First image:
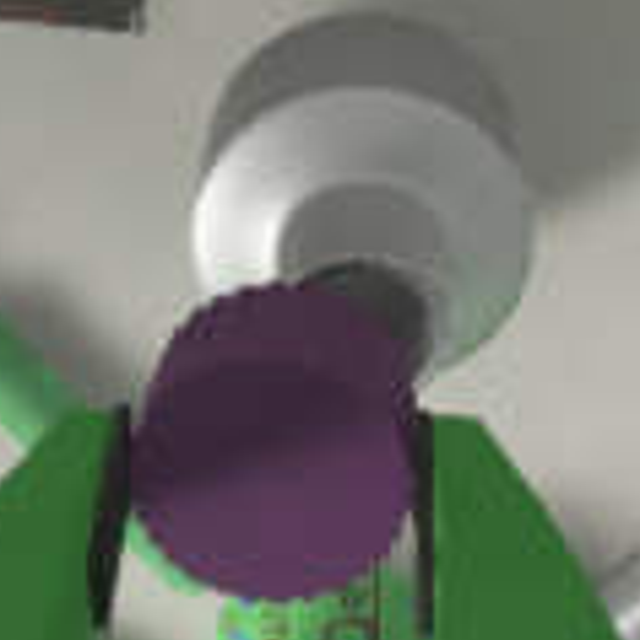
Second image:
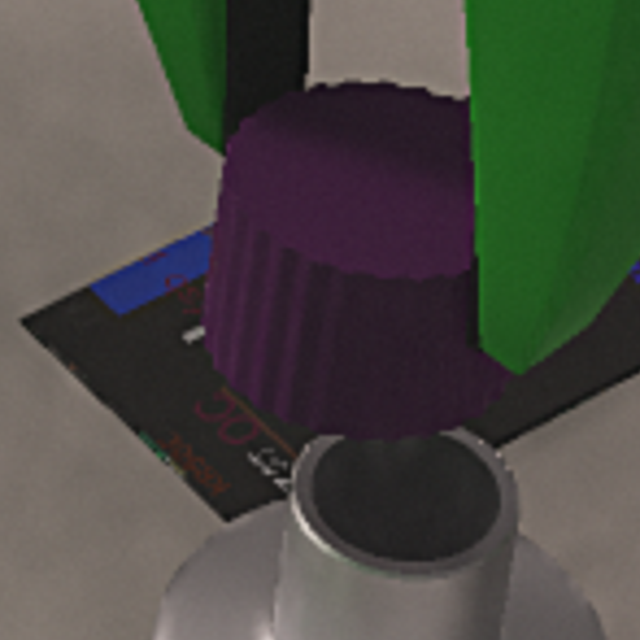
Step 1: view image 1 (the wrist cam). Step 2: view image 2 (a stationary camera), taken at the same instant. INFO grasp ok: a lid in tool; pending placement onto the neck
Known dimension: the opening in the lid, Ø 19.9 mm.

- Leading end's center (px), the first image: (285, 400)
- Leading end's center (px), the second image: (358, 338)
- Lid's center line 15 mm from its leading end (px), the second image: (382, 194)
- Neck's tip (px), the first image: (360, 336)
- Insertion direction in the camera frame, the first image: [0.04, -0.45, 0.89]
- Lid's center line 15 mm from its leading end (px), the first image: (270, 476)
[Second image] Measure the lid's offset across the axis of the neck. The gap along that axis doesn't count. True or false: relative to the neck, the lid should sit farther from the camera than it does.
False
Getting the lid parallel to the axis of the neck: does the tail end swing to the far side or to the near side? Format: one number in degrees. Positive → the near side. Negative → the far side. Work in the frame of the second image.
5.6
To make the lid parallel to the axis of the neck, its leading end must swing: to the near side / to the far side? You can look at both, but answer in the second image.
Far side
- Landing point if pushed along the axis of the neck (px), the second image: (344, 444)
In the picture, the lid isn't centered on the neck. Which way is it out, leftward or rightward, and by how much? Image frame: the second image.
Leftward, 6 mm
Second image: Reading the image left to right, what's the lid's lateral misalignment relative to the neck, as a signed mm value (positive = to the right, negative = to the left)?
-6 mm
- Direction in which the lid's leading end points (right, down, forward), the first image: [0.08, -0.36, 0.93]
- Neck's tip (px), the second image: (405, 492)
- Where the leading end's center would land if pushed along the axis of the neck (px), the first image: (290, 334)
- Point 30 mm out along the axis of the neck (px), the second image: (443, 230)
